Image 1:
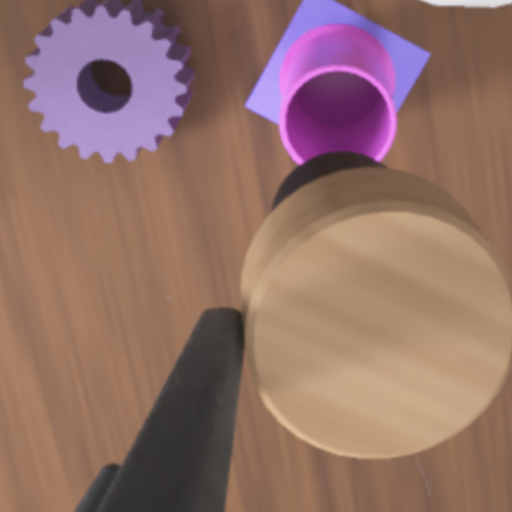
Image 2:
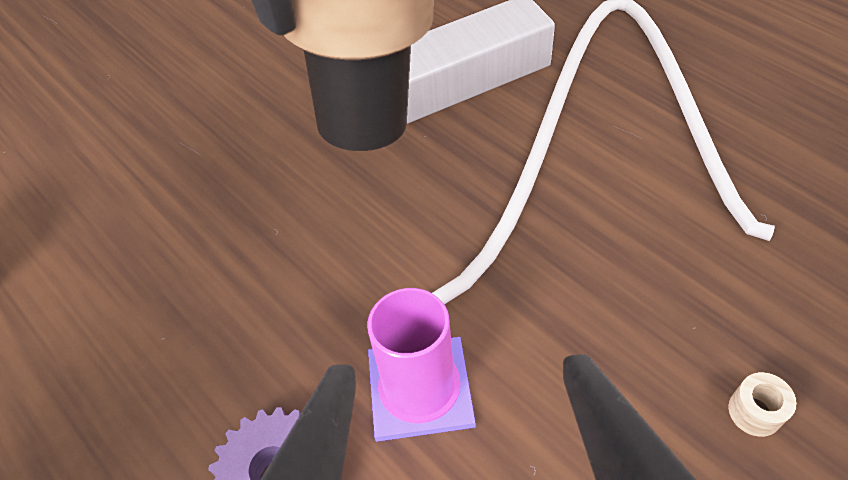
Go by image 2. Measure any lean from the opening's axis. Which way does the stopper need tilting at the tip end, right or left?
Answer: Right
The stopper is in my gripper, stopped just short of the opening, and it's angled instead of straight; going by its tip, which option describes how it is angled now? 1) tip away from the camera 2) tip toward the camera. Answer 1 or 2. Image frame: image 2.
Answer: 2
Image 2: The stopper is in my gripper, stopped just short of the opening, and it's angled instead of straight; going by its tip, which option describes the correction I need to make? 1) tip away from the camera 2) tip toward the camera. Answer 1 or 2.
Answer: 1
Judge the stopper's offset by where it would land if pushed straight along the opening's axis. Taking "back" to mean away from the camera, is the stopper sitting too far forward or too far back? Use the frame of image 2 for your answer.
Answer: too far back
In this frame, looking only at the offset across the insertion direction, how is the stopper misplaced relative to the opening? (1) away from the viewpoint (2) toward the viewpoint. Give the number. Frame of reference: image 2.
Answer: 1
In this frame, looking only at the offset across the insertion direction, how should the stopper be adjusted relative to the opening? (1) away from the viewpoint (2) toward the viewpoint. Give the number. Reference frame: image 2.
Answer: 2
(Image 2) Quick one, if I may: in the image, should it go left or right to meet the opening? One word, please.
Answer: right
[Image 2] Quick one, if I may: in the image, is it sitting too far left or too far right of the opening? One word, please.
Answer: left
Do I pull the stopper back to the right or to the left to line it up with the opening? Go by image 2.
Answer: right
